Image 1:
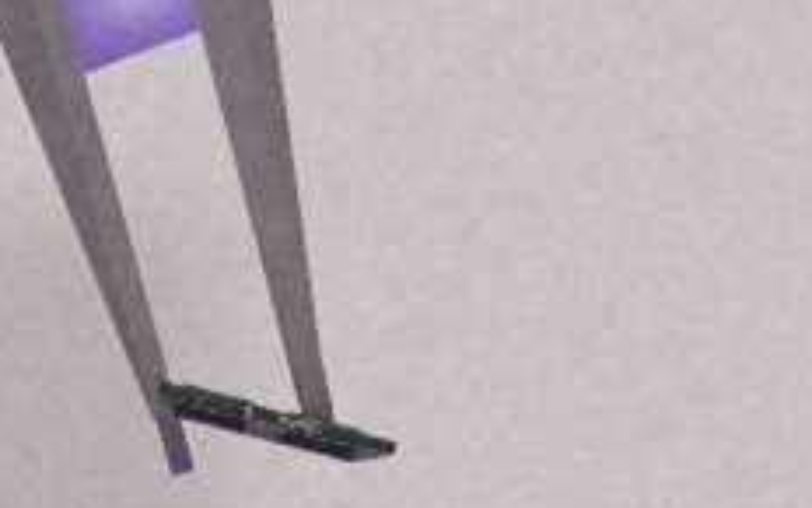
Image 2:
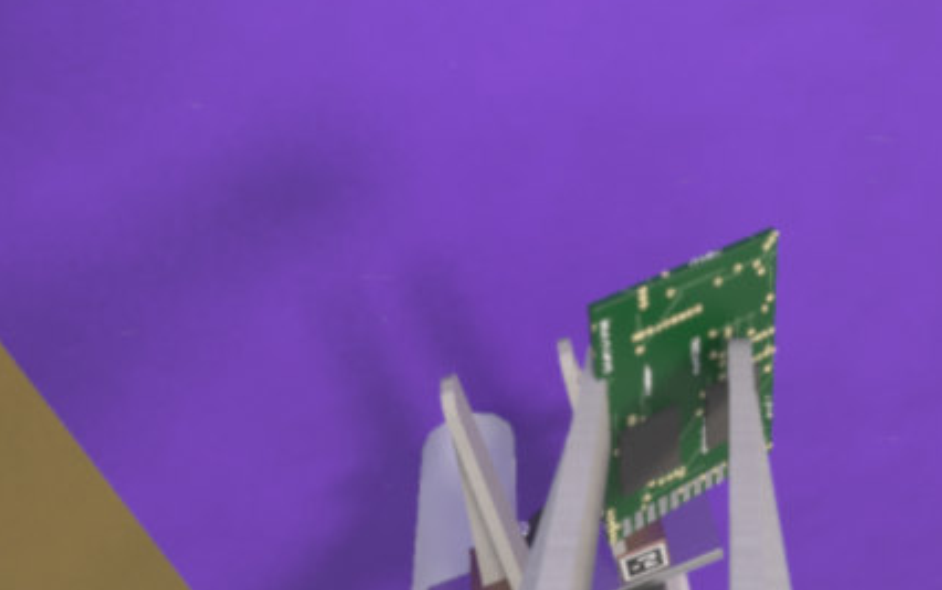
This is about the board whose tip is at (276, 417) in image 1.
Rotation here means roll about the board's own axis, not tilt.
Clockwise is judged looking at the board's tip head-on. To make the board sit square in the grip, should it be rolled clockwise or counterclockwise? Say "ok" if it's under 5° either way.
counterclockwise
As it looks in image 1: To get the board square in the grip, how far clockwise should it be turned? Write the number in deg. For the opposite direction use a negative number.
-31.8
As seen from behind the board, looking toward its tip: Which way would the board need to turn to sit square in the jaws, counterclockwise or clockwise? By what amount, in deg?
clockwise, 31.8°
